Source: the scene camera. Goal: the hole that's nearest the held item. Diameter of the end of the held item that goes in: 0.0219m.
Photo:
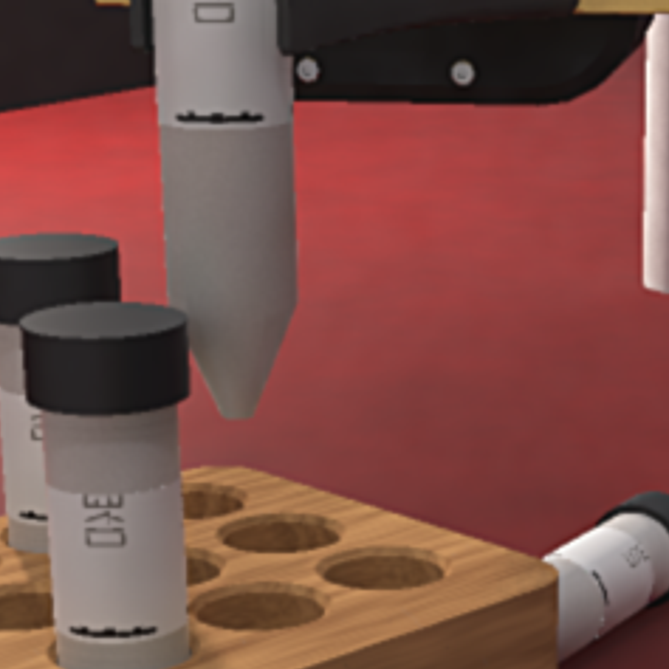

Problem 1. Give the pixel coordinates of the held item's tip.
[237, 415]
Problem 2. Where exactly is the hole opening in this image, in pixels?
[260, 605]
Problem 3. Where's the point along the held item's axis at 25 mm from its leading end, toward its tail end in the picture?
[232, 270]
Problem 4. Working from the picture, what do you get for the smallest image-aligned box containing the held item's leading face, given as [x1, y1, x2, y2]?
[221, 411, 253, 419]
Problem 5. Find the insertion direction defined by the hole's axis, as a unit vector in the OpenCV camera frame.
[0.00, 0.94, 0.33]
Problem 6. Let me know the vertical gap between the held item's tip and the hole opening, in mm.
34.7
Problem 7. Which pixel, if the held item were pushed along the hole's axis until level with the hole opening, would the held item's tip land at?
[245, 606]
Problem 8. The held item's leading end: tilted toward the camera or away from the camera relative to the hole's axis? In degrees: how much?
0°
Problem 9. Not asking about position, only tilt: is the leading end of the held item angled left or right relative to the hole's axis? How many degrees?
0°
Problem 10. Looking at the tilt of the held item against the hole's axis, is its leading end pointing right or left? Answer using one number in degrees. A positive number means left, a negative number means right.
0
